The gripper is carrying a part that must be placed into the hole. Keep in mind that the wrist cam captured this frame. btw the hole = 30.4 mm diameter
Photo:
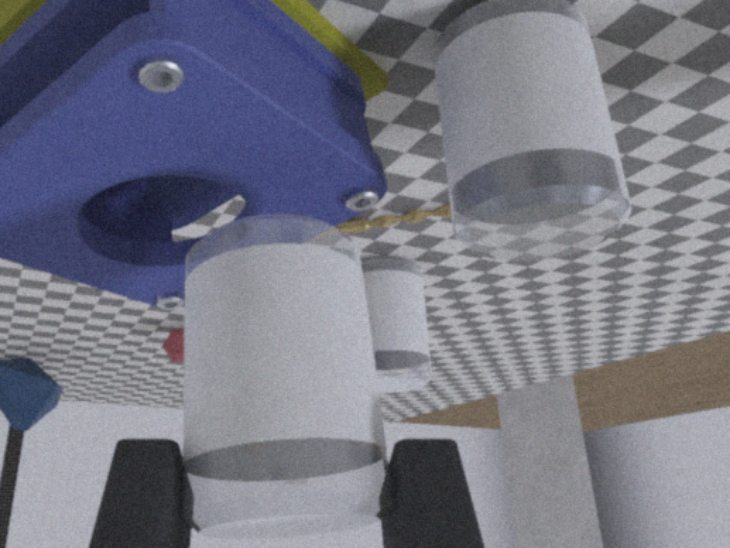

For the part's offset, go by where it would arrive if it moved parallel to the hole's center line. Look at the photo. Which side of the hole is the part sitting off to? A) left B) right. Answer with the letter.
B
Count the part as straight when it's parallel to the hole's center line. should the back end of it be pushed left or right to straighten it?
right
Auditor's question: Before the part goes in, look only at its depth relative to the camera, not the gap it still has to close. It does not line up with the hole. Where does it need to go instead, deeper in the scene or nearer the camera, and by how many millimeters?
Deeper in the scene, 9 mm
